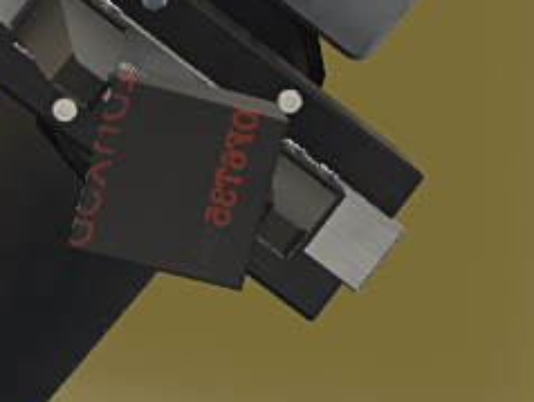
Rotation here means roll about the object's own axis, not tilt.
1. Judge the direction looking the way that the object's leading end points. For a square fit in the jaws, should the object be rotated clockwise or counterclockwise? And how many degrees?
Counterclockwise, 23°
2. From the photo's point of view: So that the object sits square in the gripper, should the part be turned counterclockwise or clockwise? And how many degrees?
Clockwise, 23°
